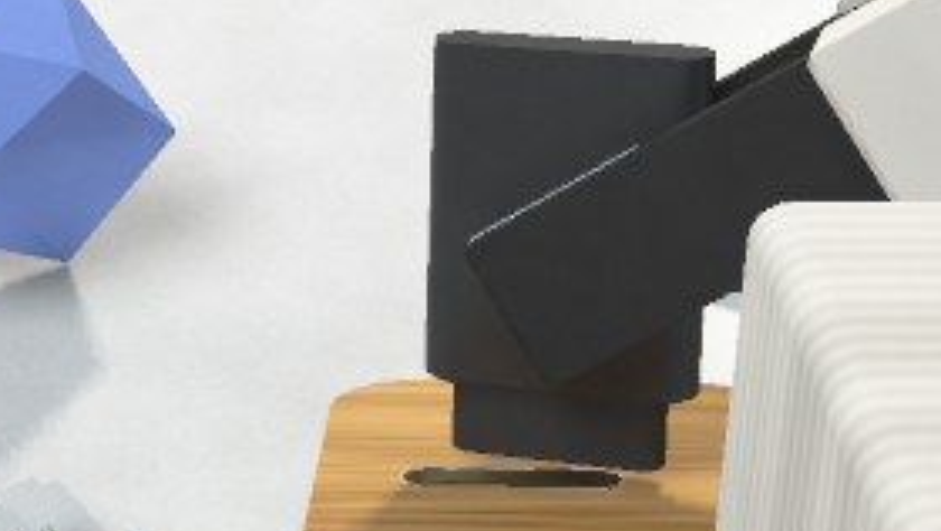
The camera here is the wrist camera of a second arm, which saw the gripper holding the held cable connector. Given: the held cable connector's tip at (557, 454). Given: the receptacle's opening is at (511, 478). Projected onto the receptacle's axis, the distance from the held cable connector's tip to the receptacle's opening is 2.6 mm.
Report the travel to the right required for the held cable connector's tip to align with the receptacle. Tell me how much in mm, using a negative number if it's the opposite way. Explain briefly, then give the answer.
Tip at (557, 454), receptacle at (511, 478)
Gap along the axis ≈ 2.6 mm
Pushed straight in, it lands at (557, 476)
Its miss has a component of 46.4 px to the right
Scale that way ≈ 8.79 px/mm
Offset = 46.4 / 8.79 = 5.3 mm
=> -5.3

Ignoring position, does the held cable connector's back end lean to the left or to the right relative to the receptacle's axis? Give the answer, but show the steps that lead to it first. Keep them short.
Tip at (557, 454)
30 mm back along its center line: (567, 200)
If it were straight, that would be at (556, 200)
The difference has a component of 11.1 px to the right
At about 8.98 px/mm, that's 11.1 / 8.98 = 1.2 mm
Its back end leans asin(1.2 / 30) = 2° that way, so its tip points to the left
=> right

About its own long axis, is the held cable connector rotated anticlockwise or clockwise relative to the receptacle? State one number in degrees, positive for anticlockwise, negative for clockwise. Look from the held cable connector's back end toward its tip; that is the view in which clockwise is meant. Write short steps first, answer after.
Across its tip, its midline runs from (453, 442) to (663, 466)
Matched to the receptacle, that would run from (451, 449) to (664, 460)
So it's rolled about 11° clockwise
=> -11
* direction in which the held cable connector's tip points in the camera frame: [-0.01, 0.98, 0.20]
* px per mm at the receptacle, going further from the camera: 2.8
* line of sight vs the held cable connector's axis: 72°
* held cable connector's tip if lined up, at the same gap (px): (511, 456)
